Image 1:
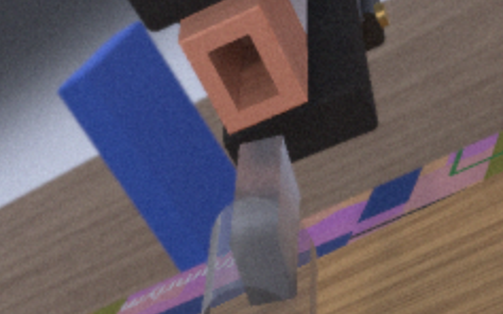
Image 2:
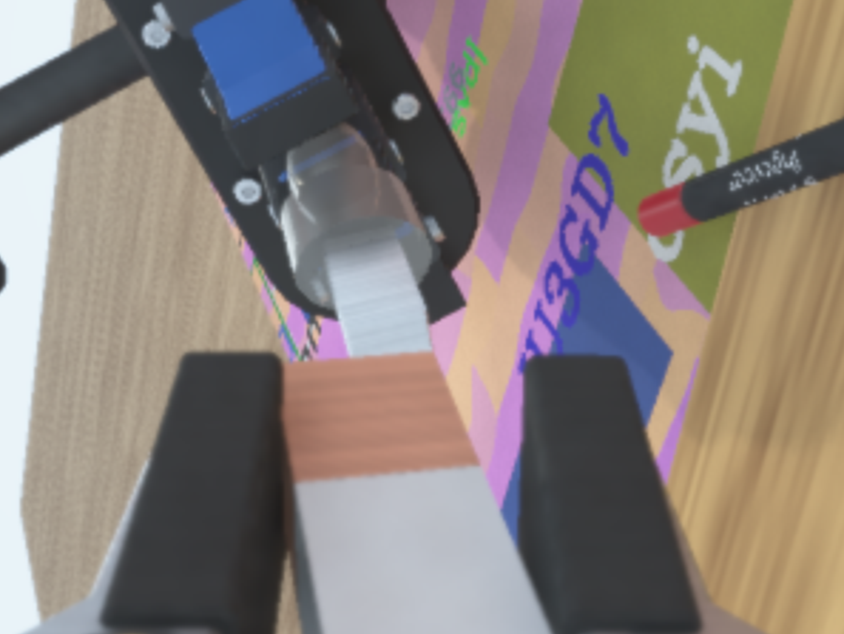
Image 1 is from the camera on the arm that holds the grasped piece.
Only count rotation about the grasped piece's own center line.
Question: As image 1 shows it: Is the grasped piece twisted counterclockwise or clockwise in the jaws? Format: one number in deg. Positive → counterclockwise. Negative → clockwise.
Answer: 16
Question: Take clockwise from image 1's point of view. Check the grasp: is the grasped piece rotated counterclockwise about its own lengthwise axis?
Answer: yes
